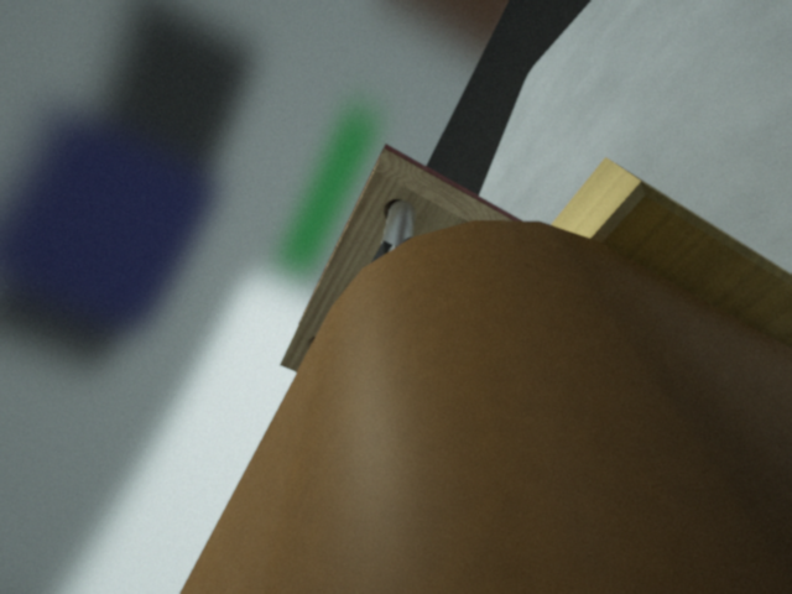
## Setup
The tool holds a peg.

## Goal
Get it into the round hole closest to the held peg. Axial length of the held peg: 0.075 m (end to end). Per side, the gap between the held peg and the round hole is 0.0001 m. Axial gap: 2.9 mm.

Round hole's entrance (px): [396, 211]
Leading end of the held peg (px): [402, 213]
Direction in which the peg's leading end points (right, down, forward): [0.08, -0.54, 0.84]
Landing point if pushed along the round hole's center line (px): [402, 210]
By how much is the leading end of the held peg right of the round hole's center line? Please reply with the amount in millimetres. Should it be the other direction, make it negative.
2
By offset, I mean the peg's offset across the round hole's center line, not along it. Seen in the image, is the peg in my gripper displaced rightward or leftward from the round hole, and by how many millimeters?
Rightward, 2 mm
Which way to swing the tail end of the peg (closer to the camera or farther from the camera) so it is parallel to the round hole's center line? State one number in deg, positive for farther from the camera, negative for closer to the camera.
0
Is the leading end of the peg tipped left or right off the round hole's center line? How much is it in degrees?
0 degrees
